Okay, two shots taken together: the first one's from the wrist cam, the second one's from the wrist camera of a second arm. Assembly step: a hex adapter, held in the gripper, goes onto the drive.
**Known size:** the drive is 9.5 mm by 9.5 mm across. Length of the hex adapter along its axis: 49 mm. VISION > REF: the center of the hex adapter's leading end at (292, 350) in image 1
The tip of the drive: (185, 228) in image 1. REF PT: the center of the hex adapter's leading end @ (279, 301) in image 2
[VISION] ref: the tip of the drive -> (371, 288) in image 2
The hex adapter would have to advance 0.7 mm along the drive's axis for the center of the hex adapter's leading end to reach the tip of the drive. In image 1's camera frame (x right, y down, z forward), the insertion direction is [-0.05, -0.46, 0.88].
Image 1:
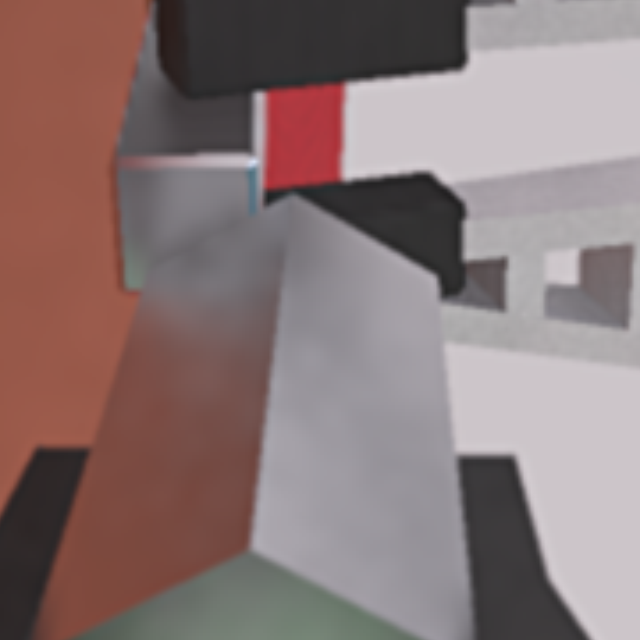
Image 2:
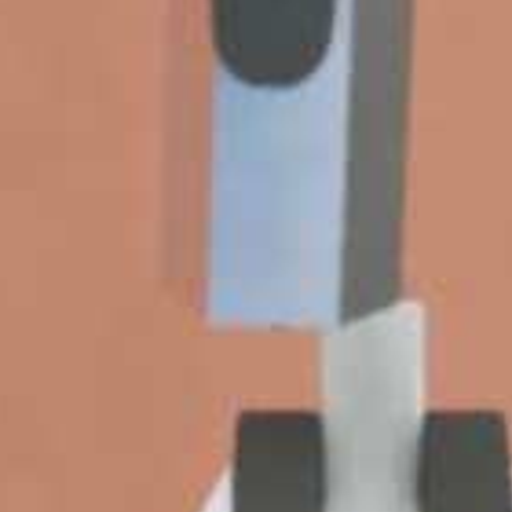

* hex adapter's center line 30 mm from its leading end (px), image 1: (272, 564)
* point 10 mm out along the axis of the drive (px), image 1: (178, 287)
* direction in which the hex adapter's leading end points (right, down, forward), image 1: [-0.01, -0.43, 0.90]
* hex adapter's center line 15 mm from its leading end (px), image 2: (285, 137)
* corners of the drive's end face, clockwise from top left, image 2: (327, 276), (413, 276), (417, 301), (327, 301)
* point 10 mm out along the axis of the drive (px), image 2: (371, 184)
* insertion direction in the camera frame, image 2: [0.00, 0.99, 0.16]
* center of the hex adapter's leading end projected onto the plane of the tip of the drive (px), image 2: (279, 309)
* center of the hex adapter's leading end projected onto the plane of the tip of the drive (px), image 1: (292, 345)
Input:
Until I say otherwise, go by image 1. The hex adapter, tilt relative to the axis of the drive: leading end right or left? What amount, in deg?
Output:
right, 2°
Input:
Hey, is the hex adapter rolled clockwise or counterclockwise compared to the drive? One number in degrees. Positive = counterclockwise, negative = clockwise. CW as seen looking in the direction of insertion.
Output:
-2
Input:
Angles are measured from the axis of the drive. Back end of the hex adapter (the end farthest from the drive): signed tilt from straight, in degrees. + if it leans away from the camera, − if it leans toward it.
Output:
-2°
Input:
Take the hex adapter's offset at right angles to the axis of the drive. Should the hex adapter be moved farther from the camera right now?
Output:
No
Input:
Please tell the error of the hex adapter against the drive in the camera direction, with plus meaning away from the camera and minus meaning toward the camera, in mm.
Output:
+7.9 mm
